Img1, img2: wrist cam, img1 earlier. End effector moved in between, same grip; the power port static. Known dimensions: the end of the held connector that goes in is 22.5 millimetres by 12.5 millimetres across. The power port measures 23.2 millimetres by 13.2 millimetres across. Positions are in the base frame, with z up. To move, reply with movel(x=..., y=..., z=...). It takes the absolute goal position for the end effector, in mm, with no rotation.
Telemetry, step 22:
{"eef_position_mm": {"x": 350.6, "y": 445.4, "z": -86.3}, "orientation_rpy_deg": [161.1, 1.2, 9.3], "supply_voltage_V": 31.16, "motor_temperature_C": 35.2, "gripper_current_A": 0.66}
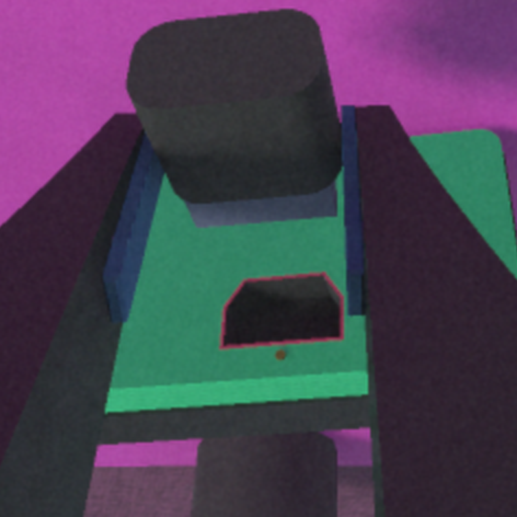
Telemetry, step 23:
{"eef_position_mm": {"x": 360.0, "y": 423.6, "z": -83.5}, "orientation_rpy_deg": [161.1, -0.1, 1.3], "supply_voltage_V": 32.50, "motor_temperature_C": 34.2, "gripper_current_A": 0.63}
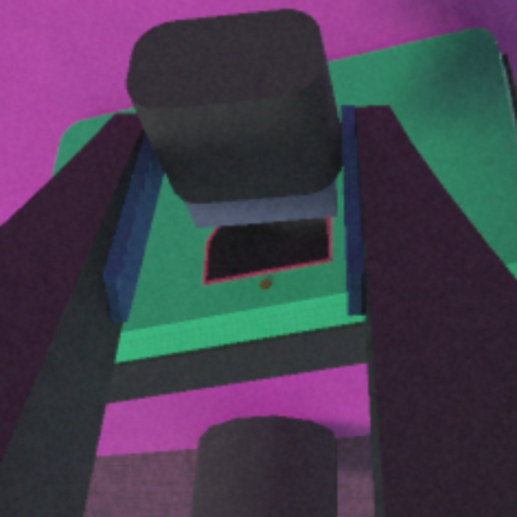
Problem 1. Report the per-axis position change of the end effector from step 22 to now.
{"x": 9.4, "y": -21.8, "z": 2.8}
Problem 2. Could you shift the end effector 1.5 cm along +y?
movel(x=360.0, y=438.6, z=-83.5)
